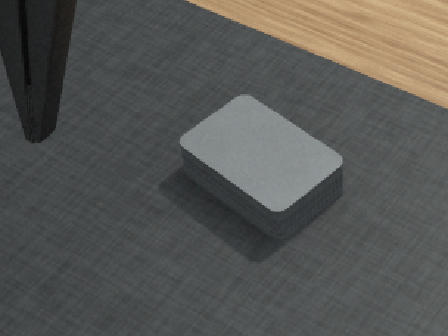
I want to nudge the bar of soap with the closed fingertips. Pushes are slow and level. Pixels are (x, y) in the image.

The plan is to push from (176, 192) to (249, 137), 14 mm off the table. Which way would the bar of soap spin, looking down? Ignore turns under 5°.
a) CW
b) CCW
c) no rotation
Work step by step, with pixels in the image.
In the image, it goes mostly right.
The center of mass is at (262, 165).
The push's line passes above the center of mass.
Pushing right, above the center of mass, turns it clockwise.
Answer: a
